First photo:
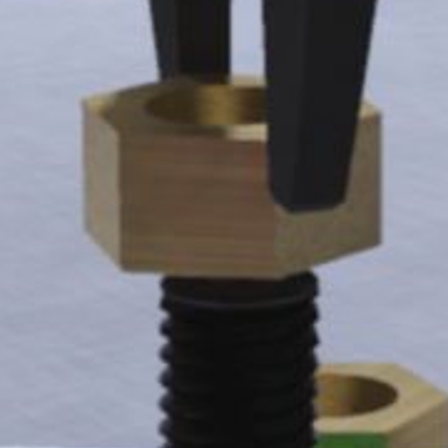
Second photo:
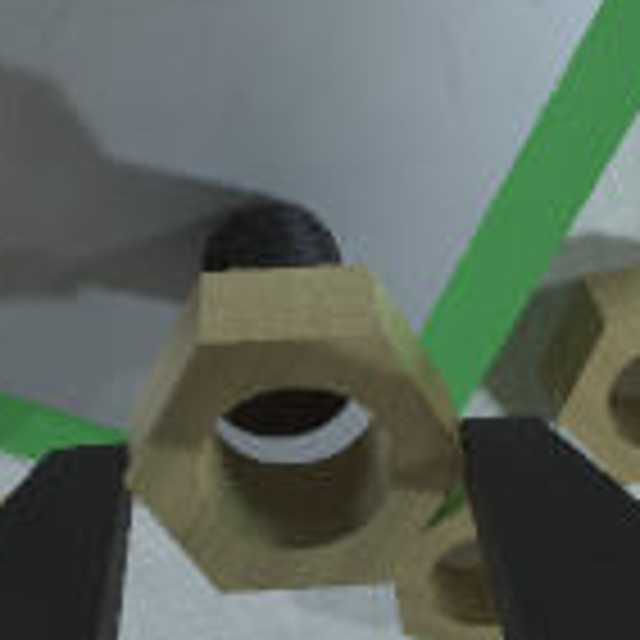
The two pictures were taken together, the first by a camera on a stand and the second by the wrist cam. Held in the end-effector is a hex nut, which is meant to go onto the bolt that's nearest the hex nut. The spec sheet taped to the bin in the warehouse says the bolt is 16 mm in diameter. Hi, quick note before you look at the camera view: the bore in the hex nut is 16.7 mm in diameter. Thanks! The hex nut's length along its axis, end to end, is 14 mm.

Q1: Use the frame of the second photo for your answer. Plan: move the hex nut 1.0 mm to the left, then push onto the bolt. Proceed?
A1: Yes. It's already straight, so go ahead.

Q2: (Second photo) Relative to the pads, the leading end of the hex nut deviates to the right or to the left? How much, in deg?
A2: 0°
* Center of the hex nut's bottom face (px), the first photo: [232, 239]
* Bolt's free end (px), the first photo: [239, 276]
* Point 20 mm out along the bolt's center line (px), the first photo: [240, 78]
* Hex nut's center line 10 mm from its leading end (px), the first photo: [231, 141]
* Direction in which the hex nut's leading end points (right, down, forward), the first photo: [-0.03, 0.98, 0.21]
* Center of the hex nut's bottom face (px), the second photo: [291, 390]
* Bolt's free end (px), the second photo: [280, 375]
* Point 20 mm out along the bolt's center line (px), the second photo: [288, 498]
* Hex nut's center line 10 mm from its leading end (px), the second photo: [295, 448]
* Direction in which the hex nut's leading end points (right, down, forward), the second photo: [-0.05, -0.50, 0.87]
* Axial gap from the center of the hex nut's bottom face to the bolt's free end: 3.6 mm
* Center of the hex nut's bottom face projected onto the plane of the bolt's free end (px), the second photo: [289, 371]
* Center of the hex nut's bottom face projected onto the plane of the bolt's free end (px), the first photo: [232, 274]
